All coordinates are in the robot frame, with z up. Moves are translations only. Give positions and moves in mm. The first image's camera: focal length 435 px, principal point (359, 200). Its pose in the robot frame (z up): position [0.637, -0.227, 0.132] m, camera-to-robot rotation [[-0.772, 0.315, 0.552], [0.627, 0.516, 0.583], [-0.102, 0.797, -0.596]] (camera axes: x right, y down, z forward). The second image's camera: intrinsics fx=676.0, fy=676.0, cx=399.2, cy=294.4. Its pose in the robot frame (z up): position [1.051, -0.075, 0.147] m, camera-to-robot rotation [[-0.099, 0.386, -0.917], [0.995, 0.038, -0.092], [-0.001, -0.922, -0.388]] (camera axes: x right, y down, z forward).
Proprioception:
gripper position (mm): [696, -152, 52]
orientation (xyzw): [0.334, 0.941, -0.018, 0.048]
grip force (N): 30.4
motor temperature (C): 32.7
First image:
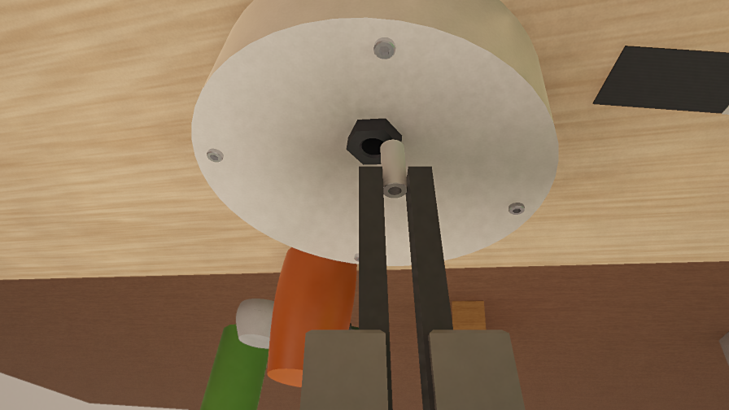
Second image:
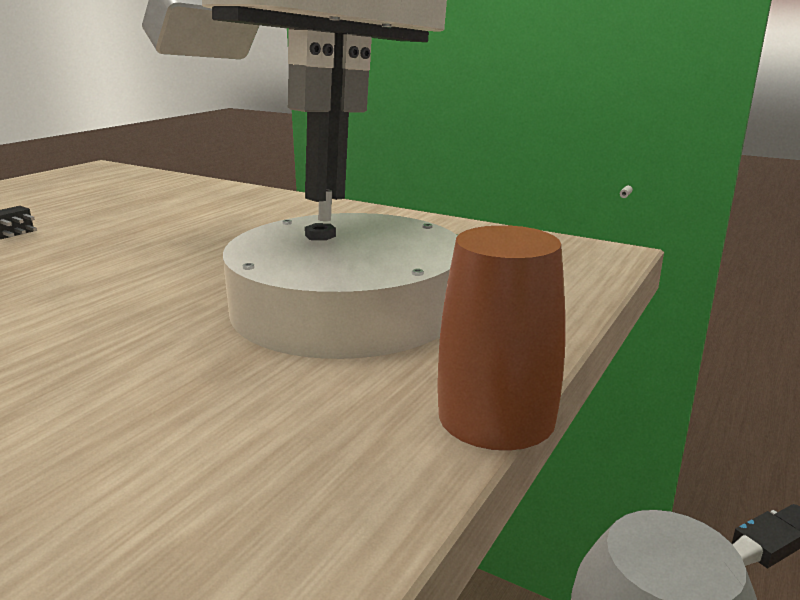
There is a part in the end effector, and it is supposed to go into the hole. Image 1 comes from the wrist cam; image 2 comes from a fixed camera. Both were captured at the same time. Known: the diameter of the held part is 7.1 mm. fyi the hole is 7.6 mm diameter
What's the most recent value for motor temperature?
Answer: 32.7 C
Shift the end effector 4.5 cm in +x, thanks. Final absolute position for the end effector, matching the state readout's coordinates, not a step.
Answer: [741, -152, 52]
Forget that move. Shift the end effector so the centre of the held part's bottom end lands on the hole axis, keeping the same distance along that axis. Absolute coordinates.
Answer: [702, -153, 52]
